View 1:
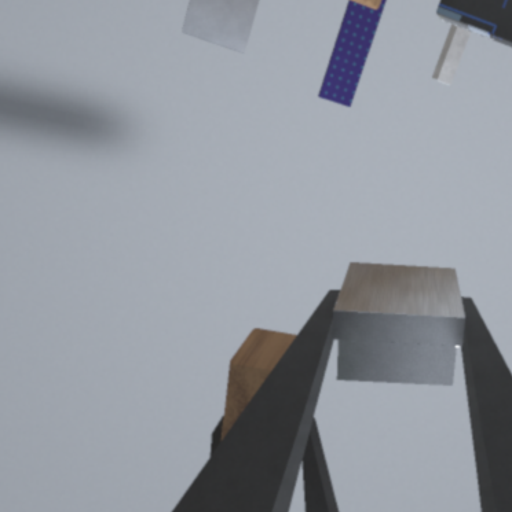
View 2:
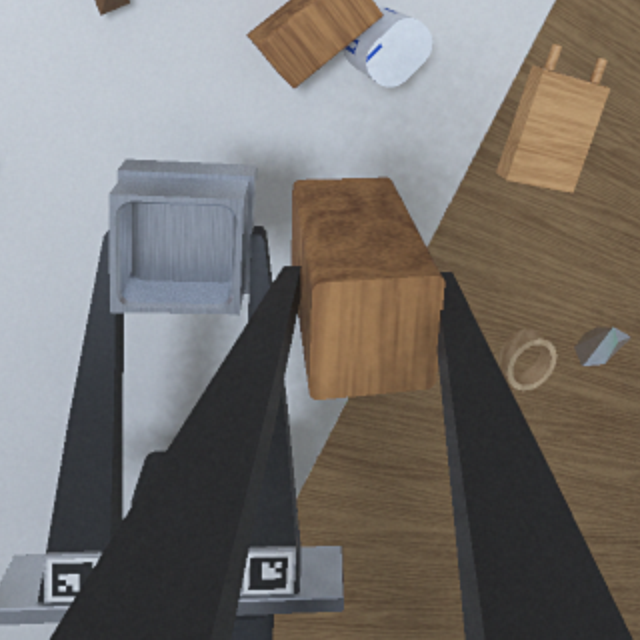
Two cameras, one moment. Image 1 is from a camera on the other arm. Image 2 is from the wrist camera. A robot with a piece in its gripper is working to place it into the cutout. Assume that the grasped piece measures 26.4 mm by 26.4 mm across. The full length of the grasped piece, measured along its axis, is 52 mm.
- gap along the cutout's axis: 12 mm
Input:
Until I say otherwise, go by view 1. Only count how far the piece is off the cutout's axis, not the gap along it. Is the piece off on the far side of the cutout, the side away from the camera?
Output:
Yes
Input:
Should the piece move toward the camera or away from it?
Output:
toward
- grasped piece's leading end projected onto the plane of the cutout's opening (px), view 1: (277, 321)
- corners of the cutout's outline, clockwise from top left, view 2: (119, 204), (233, 208), (230, 306), (119, 304)
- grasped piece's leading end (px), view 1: (277, 350)
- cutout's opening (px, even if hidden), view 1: (397, 351)
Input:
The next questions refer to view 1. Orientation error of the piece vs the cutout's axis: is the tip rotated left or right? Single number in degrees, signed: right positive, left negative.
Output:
6
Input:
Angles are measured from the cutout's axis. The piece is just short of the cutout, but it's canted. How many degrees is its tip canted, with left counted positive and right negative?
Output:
-6°
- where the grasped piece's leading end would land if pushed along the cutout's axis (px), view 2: (341, 207)
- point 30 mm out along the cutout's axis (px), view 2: (152, 314)
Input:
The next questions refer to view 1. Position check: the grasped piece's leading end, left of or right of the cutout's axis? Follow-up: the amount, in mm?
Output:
42 mm left
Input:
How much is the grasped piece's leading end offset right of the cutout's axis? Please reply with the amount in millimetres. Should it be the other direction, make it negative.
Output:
-42
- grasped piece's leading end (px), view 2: (342, 224)
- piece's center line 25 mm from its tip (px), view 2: (356, 271)
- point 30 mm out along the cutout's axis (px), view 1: (392, 427)
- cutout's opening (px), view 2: (176, 256)
